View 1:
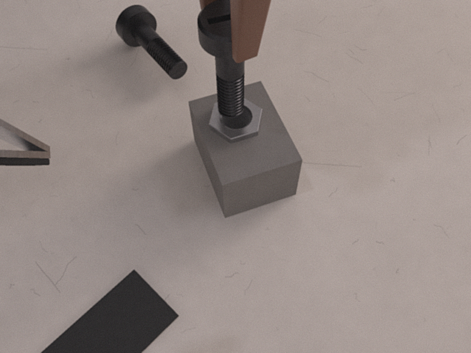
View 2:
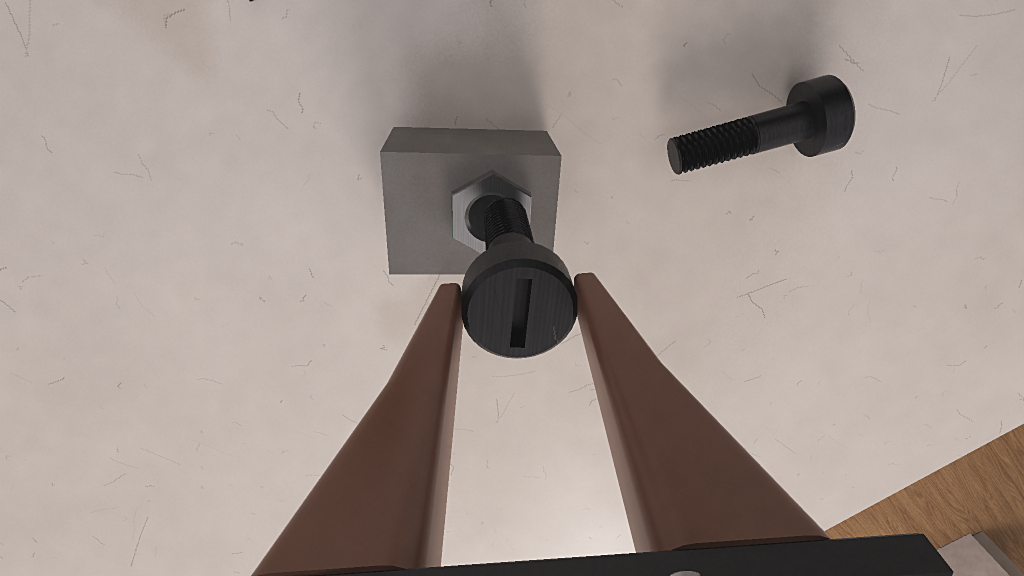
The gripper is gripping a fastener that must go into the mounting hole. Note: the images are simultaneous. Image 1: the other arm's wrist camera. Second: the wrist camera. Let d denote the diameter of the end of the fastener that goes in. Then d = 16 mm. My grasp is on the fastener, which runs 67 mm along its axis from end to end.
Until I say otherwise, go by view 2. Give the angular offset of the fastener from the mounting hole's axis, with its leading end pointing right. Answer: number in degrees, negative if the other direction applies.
0
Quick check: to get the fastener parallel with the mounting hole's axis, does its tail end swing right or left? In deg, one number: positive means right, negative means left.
0
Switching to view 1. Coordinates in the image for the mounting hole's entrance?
(235,116)
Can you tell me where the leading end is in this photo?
(230,108)
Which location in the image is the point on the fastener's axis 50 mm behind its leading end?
(229,44)
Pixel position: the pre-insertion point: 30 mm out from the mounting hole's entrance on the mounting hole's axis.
(234,81)
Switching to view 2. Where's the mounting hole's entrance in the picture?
(491,218)
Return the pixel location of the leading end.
(505,216)
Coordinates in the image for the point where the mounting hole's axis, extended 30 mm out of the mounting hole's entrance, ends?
(495,252)
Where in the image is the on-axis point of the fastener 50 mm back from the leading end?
(515,282)
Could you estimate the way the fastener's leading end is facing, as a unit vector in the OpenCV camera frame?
[-0.07, -0.49, 0.87]
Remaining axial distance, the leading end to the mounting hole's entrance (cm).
0.19 cm
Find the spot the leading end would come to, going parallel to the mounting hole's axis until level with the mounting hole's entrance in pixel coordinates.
(504,214)
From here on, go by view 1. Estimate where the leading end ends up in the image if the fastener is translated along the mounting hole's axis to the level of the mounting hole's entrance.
(231,110)
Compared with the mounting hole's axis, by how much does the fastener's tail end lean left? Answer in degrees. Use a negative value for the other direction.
-1
